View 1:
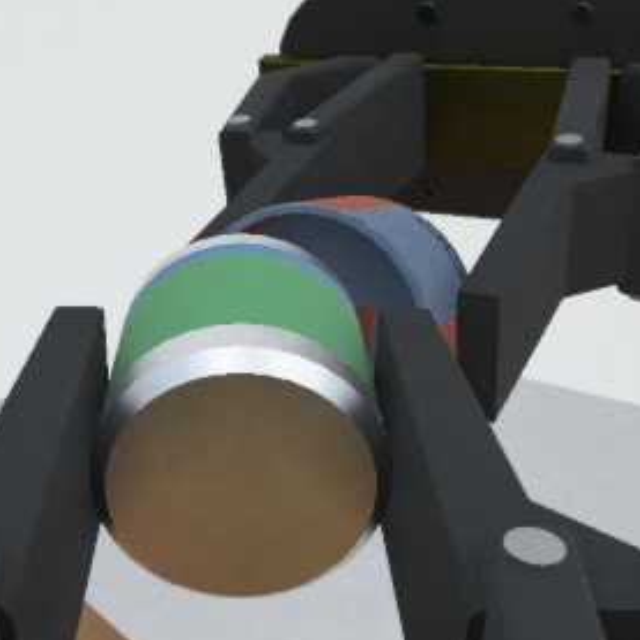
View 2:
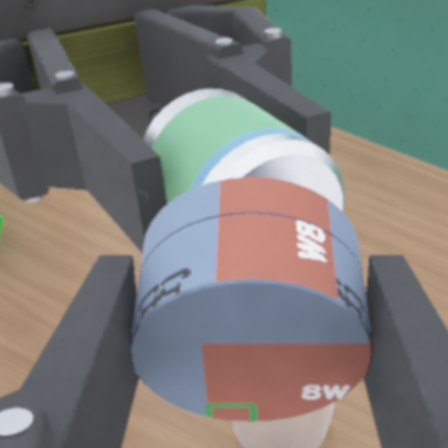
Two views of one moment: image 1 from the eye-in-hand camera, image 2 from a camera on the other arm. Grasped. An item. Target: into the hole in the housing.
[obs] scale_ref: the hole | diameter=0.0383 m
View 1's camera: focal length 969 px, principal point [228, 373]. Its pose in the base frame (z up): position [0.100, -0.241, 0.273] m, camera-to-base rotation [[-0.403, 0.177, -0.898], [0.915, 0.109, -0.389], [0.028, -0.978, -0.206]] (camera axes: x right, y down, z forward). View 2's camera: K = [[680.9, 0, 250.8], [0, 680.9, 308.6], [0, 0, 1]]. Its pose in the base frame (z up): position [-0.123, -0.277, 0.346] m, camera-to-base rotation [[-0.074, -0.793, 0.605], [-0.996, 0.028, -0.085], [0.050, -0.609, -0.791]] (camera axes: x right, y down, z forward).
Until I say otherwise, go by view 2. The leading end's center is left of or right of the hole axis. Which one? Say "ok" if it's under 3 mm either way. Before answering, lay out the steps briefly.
Leading end at [279, 226], hole at [251, 259]
Gap along the axis ≈ 8.3 mm
Pushed straight in, it lands at [280, 256]
Its miss has a component of 29.7 px right
Scale that way ≈ 5.2 px/mm
Offset = 29.7 / 5.2 = 5.7 mm
=> right
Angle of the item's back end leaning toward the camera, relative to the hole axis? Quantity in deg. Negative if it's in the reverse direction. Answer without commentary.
-14
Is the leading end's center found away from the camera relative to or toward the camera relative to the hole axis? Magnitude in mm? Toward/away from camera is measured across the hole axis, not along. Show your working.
View 2: leading end at [279, 226], hole at [251, 259]
View 1: leading end at [241, 339], hole at [299, 341]
Let g be the gap along the axis, d the offset away from view 2's camera, and s the offset to the right in view 2
s ≈ 5.7 mm
In view 2 it looks 6.6 mm out along the axis: 0.72 g - 0.69 d + 0.02 s = 6.6
In view 1 it looks 7.7 mm out along the axis: 0.44 g + 0.47 d + 0.77 s = 7.7
Solving: g = 8.3 mm, d = -0.7 mm
=> 0.7 mm toward
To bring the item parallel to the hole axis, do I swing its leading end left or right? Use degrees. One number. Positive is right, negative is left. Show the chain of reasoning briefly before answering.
Leading end at [279, 226]
30 mm back along its center line: [216, 170]
If it were straight, that would be at [276, 134]
The difference has a component of 61.0 px left
At about 4.36 px/mm, that's 61.0 / 4.36 = 14.0 mm
Its back end leans asin(14.0 / 30) = 28° that way, so its leading end points right
=> -28
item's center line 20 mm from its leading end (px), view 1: [240, 409]
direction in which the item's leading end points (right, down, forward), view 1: [0.01, -0.47, 0.88]
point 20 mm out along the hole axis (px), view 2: [251, 190]
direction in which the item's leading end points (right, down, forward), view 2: [0.46, 0.52, -0.72]
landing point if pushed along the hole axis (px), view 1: [266, 330]
